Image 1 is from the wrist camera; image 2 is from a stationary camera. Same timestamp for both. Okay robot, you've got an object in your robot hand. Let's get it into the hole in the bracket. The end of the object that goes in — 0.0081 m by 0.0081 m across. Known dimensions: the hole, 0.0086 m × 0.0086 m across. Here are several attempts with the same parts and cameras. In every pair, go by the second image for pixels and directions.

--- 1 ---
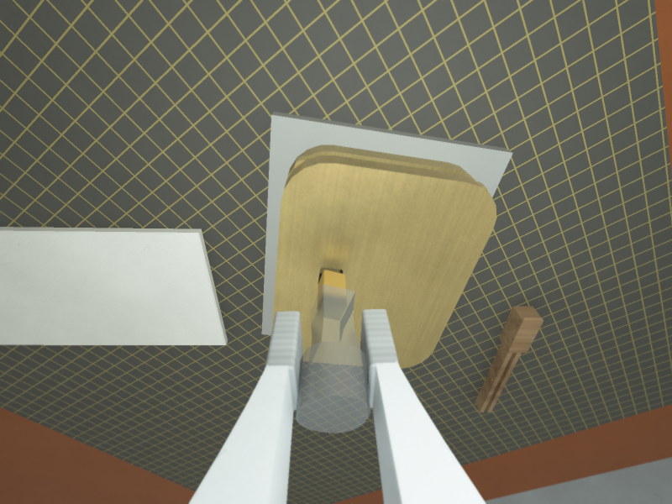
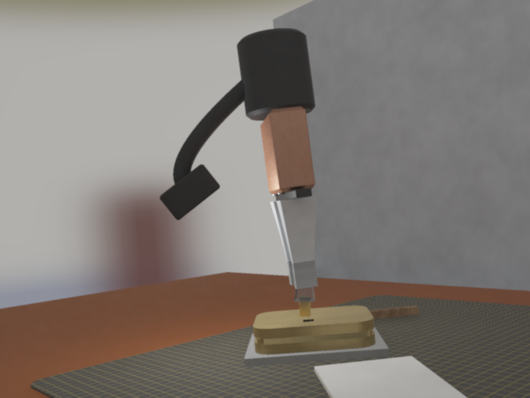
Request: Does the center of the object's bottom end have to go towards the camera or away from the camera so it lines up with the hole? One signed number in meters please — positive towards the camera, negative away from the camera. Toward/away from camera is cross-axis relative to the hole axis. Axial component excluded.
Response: 0.0000

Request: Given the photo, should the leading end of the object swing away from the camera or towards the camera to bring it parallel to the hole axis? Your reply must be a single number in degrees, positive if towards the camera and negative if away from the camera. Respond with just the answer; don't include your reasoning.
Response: -0.2

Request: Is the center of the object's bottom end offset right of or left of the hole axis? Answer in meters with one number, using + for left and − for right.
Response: +0.0022

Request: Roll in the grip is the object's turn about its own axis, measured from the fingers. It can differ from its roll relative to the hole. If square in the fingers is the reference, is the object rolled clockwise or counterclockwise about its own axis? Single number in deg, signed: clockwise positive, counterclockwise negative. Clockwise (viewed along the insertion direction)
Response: +18.8

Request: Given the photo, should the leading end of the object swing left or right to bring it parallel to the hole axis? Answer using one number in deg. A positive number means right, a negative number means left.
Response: +3.5

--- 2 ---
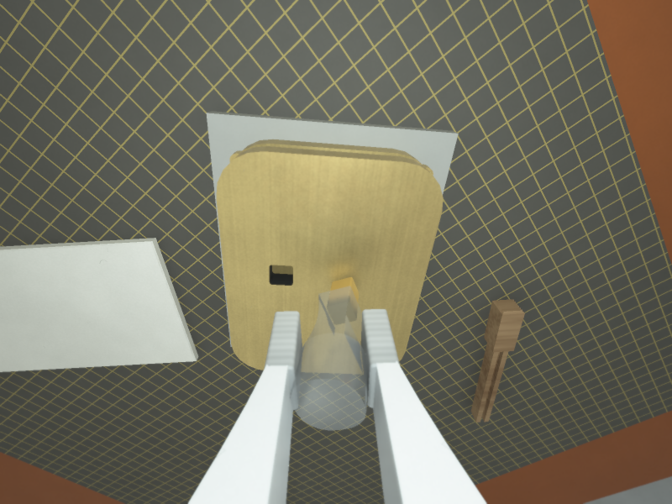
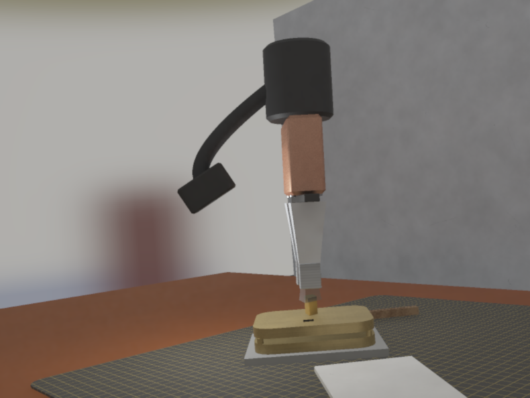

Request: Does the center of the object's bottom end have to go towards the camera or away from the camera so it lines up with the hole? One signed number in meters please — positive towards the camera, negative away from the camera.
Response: +0.0239

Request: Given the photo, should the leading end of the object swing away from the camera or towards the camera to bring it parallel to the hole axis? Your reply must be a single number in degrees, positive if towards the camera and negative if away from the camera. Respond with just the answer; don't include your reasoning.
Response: +8.3

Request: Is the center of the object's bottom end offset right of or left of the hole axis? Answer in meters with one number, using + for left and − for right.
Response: -0.0031

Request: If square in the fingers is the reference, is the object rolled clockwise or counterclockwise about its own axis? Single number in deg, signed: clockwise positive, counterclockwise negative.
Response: -20.4

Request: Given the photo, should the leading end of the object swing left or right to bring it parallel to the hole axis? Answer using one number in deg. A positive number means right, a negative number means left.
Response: 0.0

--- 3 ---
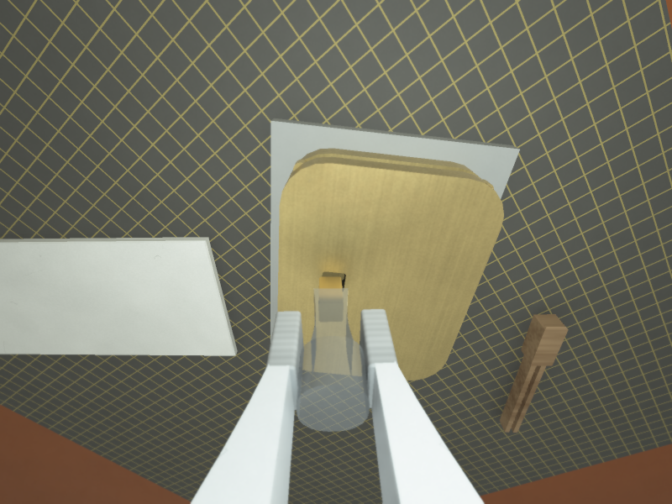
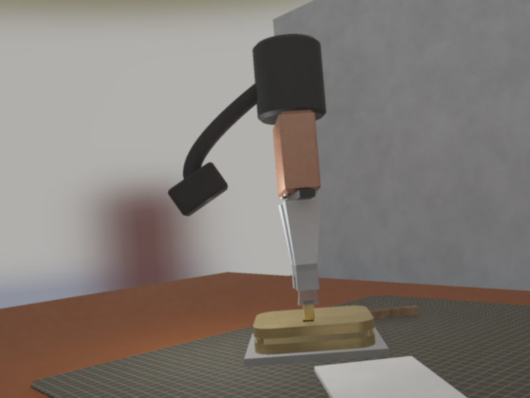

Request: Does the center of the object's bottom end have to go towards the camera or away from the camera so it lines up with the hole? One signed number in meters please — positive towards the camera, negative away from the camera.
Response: -0.0010

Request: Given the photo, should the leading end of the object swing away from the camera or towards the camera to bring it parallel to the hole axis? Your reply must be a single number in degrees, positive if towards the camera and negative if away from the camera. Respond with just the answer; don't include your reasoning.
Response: -3.2

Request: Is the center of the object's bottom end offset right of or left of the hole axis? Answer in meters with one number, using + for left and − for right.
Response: -0.0008

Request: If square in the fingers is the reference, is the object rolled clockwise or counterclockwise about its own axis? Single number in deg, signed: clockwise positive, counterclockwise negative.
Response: +1.2

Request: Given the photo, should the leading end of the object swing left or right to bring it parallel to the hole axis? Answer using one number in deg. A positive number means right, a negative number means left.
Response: +0.1

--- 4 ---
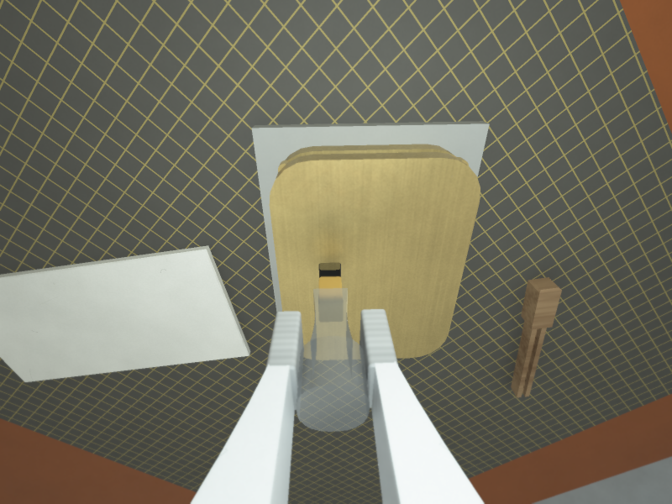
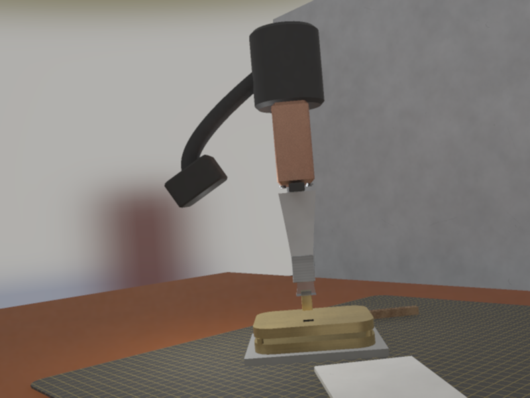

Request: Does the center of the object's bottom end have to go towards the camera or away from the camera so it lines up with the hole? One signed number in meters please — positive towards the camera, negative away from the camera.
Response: 0.0000

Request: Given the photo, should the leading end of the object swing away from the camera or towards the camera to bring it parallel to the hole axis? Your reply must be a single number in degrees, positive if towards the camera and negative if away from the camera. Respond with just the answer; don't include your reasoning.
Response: 0.0

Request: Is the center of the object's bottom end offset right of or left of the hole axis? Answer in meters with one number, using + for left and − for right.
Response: 0.0000

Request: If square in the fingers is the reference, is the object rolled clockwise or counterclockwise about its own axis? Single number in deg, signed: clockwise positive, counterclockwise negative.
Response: 0.0

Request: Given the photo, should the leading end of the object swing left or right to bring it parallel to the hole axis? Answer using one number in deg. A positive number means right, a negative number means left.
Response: 0.0
